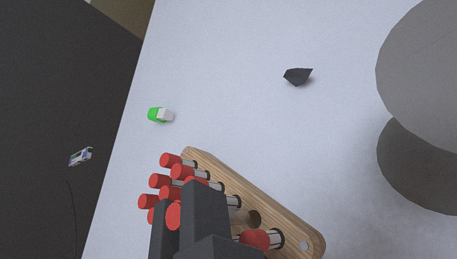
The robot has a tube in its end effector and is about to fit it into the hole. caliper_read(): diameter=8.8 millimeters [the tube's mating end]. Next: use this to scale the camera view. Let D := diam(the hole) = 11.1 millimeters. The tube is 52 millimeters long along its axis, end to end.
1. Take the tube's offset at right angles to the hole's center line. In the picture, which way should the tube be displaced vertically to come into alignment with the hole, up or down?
Down
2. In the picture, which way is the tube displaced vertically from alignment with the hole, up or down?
Up
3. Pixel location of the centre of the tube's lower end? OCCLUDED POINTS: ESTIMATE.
(244, 216)
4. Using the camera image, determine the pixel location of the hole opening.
(253, 219)
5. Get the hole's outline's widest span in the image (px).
20 px
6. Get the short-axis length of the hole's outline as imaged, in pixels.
16 px
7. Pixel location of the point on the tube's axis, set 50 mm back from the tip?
(178, 216)
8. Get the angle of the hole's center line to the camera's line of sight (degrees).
30°
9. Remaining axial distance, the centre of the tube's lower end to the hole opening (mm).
9.4 mm
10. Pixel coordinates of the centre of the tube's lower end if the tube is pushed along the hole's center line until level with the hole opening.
(252, 216)
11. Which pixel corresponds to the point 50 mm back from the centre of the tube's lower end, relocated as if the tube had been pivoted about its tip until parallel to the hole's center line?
(179, 215)
